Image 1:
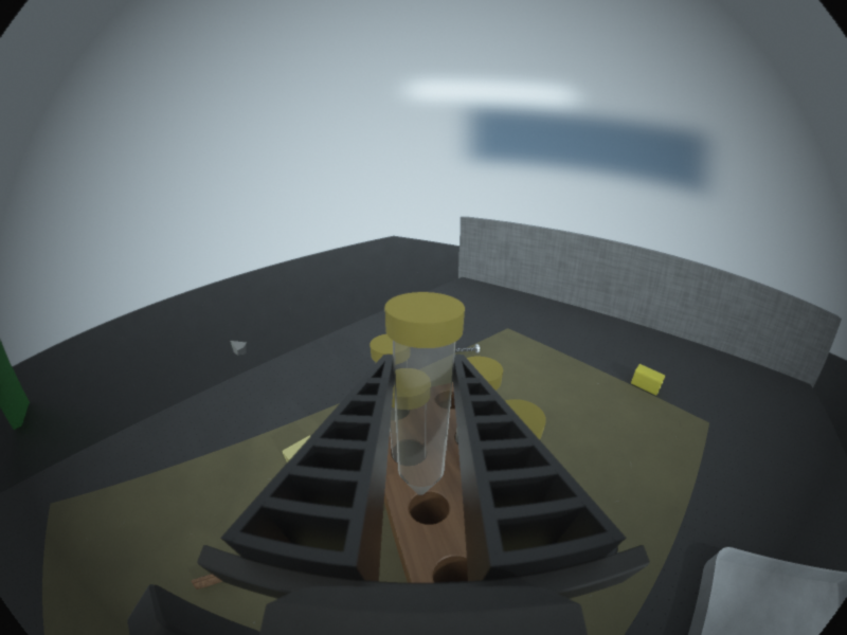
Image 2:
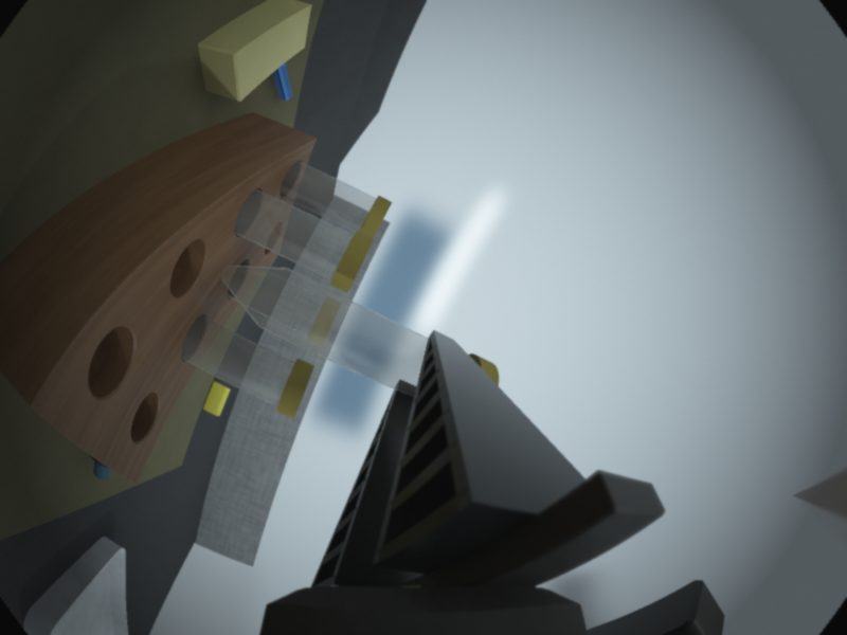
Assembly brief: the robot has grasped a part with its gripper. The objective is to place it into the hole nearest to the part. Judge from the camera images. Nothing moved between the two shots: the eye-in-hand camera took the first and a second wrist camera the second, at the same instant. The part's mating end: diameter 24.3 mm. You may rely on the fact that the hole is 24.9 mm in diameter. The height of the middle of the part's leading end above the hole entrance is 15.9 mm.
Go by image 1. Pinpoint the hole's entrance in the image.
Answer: (429, 507)
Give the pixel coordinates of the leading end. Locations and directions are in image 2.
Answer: (225, 272)
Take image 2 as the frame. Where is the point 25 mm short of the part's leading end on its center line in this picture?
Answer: (280, 301)
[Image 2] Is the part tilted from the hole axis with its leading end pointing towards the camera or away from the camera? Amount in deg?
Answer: 1° towards
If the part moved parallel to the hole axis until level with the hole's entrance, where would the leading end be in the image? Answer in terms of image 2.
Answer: (194, 256)
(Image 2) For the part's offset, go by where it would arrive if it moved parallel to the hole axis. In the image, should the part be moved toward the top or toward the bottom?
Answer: Bottom
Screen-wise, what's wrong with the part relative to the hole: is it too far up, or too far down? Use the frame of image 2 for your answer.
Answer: It's too far up on the screen.
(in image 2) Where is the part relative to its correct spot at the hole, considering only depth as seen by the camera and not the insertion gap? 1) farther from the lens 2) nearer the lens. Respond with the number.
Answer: 2
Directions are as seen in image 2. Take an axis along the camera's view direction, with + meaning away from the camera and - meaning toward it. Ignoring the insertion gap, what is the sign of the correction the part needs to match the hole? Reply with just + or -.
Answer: +
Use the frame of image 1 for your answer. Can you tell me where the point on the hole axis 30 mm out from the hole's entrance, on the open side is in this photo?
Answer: (429, 479)
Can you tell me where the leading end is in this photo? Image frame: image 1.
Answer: (420, 490)
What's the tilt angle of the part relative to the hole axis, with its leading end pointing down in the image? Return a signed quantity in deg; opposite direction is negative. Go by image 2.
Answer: -1
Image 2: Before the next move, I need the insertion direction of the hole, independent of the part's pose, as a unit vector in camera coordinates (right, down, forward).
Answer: [-0.87, -0.42, -0.27]
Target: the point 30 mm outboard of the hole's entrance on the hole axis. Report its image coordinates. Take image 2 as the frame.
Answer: (250, 301)
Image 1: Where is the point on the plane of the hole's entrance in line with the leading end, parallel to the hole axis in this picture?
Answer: (420, 504)
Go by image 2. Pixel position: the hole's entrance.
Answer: (189, 269)
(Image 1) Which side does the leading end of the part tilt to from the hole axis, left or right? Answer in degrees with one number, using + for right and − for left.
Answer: -1
